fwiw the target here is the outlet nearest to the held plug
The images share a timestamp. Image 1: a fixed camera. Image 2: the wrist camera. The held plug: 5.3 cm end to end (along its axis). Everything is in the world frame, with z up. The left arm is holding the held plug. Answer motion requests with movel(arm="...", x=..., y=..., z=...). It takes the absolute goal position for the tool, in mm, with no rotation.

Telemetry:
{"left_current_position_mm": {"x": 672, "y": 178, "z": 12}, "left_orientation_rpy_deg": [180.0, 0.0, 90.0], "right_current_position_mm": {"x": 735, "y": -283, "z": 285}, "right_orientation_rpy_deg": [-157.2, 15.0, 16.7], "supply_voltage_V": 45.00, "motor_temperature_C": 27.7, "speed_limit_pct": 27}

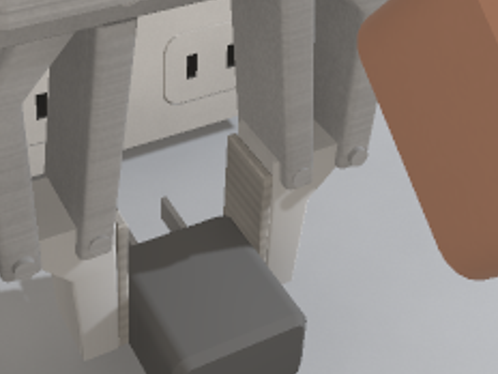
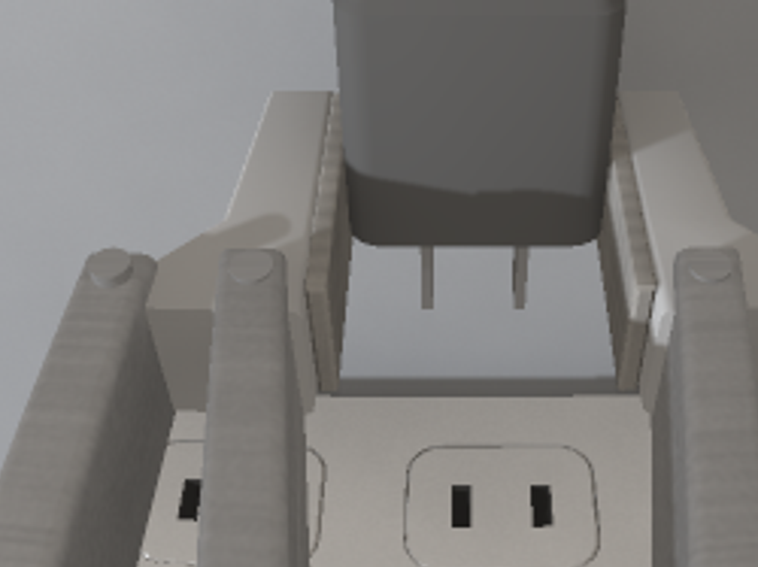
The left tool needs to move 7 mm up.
movel(arm="left", x=672, y=178, z=19)
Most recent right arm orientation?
[-157.2, 15.0, 16.7]
